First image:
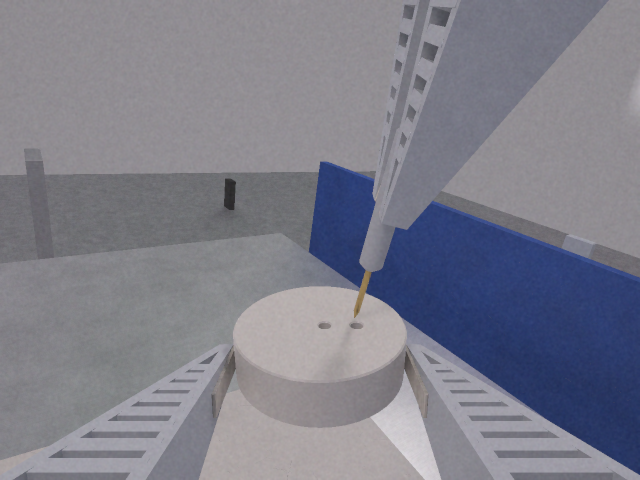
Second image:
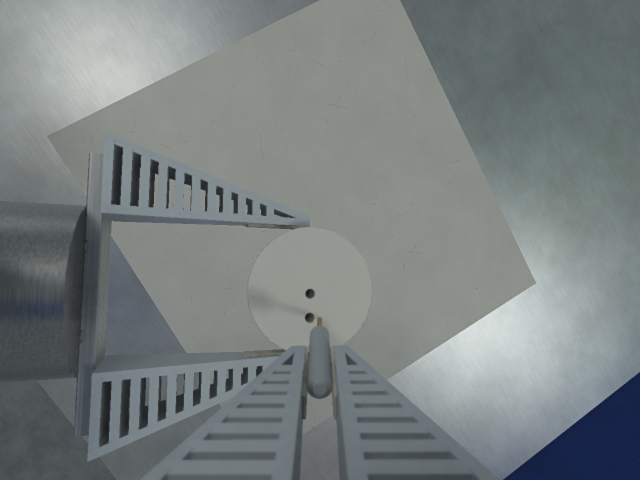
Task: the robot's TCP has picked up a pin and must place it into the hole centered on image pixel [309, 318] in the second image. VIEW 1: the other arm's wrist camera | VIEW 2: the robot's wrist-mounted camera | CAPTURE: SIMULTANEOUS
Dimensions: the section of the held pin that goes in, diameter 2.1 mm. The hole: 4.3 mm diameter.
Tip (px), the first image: (354, 317)
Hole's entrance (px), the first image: (356, 325)
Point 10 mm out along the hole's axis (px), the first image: (357, 298)
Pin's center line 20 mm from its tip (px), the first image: (368, 271)
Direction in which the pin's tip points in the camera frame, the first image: [-0.18, 0.84, 0.50]
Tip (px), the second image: (319, 317)
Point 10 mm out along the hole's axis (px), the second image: (313, 320)
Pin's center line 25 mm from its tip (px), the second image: (319, 336)
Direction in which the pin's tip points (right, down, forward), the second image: [0.00, -0.12, 0.99]
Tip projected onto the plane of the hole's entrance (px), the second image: (319, 317)
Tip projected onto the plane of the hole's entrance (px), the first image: (354, 318)
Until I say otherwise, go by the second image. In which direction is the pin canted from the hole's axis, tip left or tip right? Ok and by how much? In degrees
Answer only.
11° right
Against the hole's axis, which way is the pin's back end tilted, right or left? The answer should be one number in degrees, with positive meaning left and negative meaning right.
11
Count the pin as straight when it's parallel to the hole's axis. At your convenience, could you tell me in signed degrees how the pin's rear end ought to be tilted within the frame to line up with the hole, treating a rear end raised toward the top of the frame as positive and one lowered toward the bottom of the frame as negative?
+10°
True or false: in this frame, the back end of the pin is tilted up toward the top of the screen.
False
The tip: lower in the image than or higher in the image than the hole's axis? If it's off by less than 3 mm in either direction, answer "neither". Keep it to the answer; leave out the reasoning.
neither
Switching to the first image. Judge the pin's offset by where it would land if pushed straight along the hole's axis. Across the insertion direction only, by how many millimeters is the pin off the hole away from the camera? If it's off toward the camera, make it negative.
+4.3 mm
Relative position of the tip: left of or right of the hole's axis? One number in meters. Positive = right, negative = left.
-0.0008
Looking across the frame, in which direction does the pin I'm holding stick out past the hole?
To the left.
